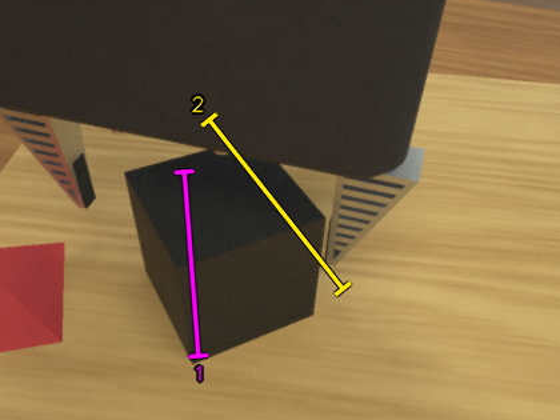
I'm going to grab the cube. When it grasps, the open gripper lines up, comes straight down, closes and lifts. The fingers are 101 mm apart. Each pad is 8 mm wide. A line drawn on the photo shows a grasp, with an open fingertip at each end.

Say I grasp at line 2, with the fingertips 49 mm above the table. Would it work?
Yes
